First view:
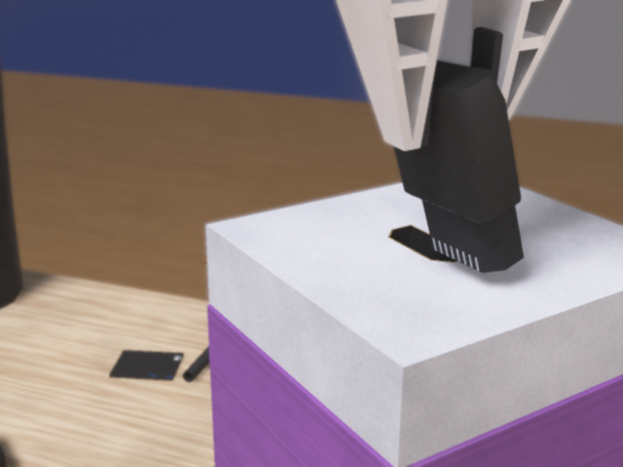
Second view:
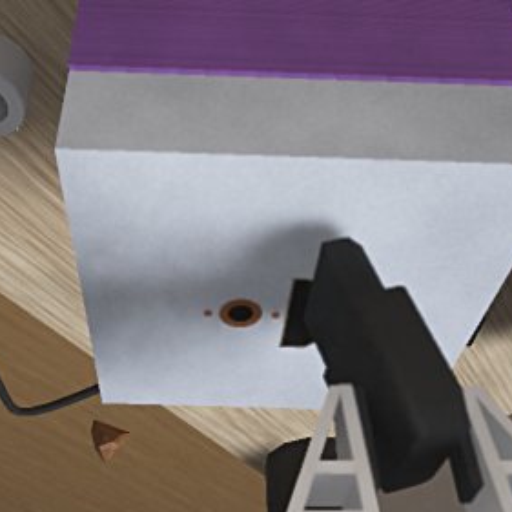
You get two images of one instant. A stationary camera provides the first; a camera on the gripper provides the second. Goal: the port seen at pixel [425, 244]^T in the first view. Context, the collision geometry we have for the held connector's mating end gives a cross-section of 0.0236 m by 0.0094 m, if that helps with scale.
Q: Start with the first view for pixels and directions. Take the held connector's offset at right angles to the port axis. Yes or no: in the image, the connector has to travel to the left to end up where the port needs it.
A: Yes

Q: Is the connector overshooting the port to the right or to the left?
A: right

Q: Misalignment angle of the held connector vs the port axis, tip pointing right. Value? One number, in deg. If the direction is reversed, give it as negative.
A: +14

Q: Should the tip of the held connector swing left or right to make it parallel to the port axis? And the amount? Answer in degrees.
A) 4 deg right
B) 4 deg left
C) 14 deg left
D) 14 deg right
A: C

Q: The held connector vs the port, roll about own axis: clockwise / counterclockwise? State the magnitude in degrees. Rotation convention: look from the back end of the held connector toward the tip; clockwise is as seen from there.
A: counterclockwise, 1 deg

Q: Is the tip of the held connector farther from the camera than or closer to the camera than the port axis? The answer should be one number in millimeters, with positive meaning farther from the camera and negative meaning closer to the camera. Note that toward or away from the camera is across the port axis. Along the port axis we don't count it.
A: -14.8

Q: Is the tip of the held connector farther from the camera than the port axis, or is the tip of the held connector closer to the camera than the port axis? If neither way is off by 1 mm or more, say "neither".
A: closer

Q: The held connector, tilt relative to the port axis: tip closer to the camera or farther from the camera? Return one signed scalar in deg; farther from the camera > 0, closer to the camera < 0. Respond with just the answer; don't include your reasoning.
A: +11

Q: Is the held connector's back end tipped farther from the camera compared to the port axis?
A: no
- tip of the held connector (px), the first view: (471, 251)
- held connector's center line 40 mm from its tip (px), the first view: (439, 94)
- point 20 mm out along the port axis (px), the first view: (430, 168)
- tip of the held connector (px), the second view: (332, 277)
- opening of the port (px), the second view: (308, 315)
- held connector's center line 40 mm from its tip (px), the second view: (413, 439)
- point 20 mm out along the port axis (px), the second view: (313, 385)
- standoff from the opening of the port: 5.1 mm
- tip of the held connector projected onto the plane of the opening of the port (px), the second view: (330, 259)
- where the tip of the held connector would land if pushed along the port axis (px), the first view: (470, 272)

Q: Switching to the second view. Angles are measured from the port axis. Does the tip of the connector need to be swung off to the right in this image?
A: Yes.
